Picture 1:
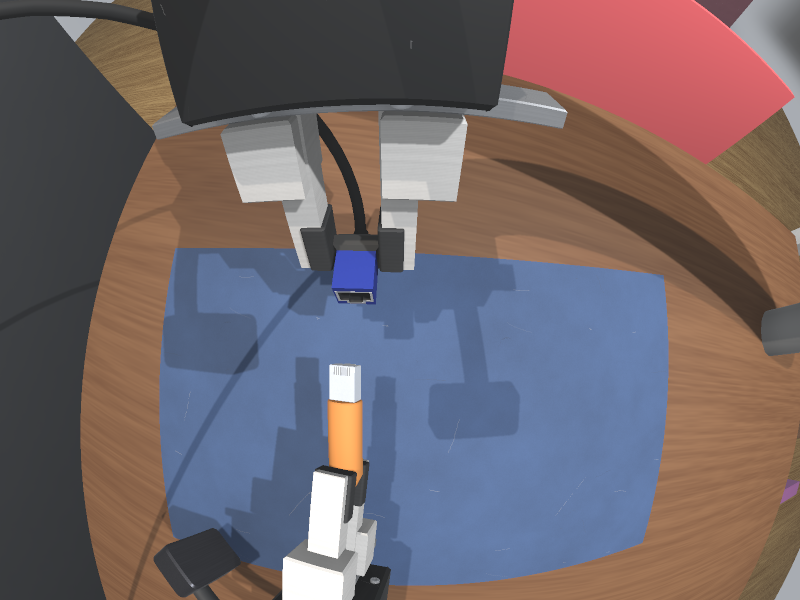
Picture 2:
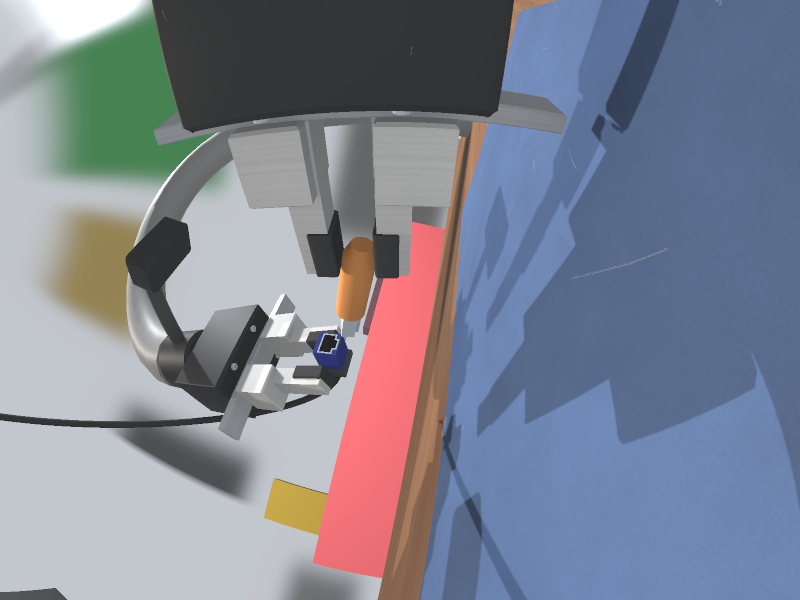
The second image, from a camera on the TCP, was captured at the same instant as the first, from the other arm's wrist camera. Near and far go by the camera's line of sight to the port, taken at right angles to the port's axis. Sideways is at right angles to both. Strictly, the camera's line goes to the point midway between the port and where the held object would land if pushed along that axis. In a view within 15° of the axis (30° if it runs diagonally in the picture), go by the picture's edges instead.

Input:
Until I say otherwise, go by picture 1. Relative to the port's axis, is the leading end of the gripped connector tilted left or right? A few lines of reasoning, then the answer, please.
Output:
Leading end at x=345, y=364
30 mm back along its center line: x=345, y=432
If it were straight, that would be at x=341, y=436
The difference has a component of 4.0 px right
At about 2.41 px/mm, that's 4.0 / 2.41 = 1.7 mm
Its back end leans asin(1.7 / 30) = 3° that way, so its leading end points left
Final answer: Left
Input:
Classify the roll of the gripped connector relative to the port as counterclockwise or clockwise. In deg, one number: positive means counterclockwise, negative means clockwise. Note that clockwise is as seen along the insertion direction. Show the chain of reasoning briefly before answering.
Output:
Across its leading end, its midline runs from x=333, y=363 to x=358, y=366
Matched to the port, that would run from x=331, y=364 to x=359, y=365
So it's rolled about 16° counterclockwise
Final answer: 16
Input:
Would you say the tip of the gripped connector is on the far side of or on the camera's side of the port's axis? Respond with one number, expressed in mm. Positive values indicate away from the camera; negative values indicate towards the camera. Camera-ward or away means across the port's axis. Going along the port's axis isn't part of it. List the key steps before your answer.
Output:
Picture 1: leading end at x=345, y=364, port at x=354, y=296
Picture 2: leading end at x=347, y=327, port at x=327, y=343
Let g be the gap along the axis, d the offset away from picture 1's camera, and s the offset to the right in picture 1
s ≈ -1.4 mm
In picture 1 it looks 28.8 mm out along the axis: 0.92 g + 0.39 d = 28.8
In picture 2 it looks 3.1 mm out along the axis: 0.65 g - 0.55 d + 0.53 s = 3.1
Solving: g = 22.8 mm, d = 20.0 mm
Final answer: 20.0
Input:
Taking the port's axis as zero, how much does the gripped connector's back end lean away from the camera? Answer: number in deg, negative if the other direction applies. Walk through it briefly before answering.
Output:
If it were straight, the gripped connector would be seen about 79° from end-on
It's seen about 97° from end-on
Its back end leans 97 - 79 = 18° away from the camera, so its leading end points towards the camera
Final answer: 18
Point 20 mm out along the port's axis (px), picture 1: x=350, y=347
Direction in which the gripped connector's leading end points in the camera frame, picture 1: [0.02, -0.99, 0.10]
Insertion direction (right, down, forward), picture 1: [0.02, -0.91, 0.41]
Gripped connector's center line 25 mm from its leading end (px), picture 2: x=352, y=296
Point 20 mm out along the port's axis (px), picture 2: x=317, y=321
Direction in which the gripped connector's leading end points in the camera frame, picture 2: [-0.24, 0.65, 0.72]
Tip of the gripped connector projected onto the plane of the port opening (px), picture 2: x=356, y=353
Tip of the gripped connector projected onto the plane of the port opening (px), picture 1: x=349, y=313
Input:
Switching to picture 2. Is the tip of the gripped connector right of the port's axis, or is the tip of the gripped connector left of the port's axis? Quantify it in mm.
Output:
13.5 mm right
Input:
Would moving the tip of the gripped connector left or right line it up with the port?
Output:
Left
